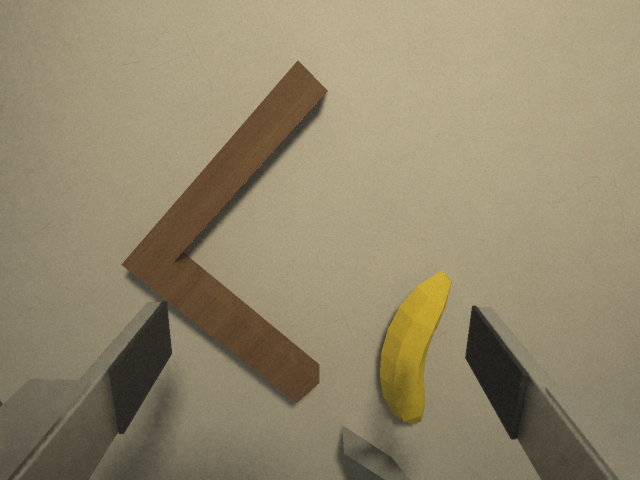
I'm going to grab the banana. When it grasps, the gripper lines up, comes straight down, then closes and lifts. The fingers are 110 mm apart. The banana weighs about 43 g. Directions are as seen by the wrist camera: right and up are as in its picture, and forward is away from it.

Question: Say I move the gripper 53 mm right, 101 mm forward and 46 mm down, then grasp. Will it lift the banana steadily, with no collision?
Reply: No.

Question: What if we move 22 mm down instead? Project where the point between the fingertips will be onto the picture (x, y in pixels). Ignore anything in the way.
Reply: (319, 389)

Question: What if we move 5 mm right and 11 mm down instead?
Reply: (331, 359)

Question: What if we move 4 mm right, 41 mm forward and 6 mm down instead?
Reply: (327, 324)

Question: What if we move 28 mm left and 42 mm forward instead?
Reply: (259, 311)
